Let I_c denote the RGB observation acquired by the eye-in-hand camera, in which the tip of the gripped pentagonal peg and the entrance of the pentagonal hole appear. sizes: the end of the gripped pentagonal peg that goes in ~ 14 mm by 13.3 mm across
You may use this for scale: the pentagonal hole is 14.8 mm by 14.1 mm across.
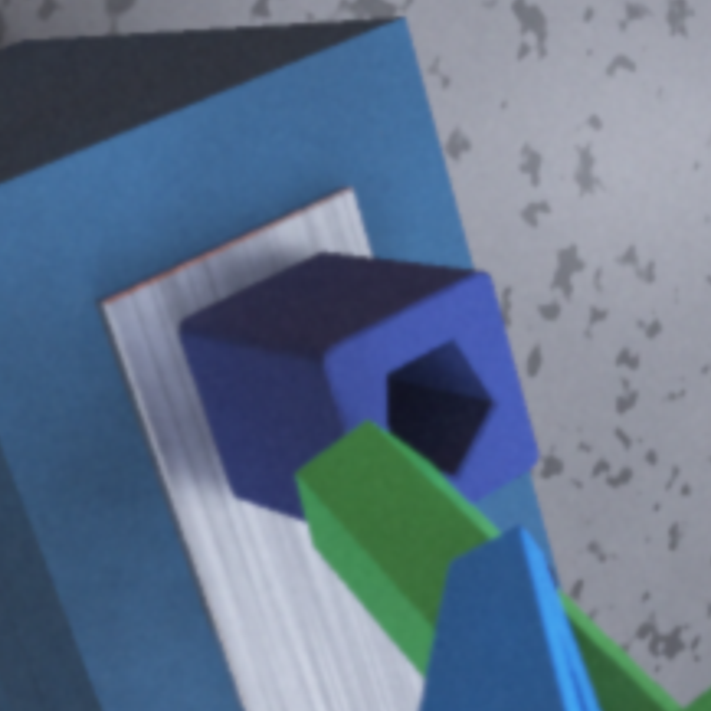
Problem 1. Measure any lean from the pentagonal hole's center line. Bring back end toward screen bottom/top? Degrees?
Toward screen top, 17.2°

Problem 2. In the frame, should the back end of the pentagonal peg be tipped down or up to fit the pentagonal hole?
up

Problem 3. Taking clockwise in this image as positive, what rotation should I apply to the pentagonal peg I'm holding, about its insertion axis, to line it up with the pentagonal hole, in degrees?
+17.6°

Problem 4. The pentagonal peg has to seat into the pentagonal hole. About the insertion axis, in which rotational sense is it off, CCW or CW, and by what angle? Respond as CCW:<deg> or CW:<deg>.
CCW:17.6

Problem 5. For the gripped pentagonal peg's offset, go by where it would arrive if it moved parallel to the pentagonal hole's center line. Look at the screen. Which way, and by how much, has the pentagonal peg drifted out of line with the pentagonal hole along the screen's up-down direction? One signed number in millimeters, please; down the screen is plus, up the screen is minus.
+9.5 mm

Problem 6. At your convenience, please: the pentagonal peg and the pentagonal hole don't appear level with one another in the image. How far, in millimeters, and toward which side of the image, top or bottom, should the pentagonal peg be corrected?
Toward the top, 9.5 mm

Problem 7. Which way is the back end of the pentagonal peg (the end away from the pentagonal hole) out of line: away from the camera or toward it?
Toward it

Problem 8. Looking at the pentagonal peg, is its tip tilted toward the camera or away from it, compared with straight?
away

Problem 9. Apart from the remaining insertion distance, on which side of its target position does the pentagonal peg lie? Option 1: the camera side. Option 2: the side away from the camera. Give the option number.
1
